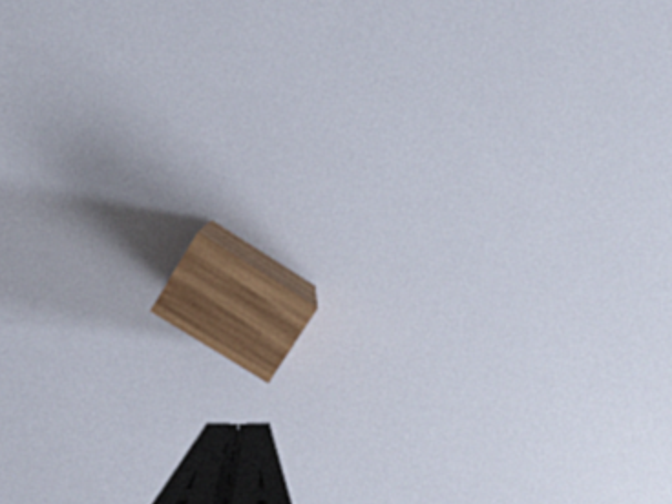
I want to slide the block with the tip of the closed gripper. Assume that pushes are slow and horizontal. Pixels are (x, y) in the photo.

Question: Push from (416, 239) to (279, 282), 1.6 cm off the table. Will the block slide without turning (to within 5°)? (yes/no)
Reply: no
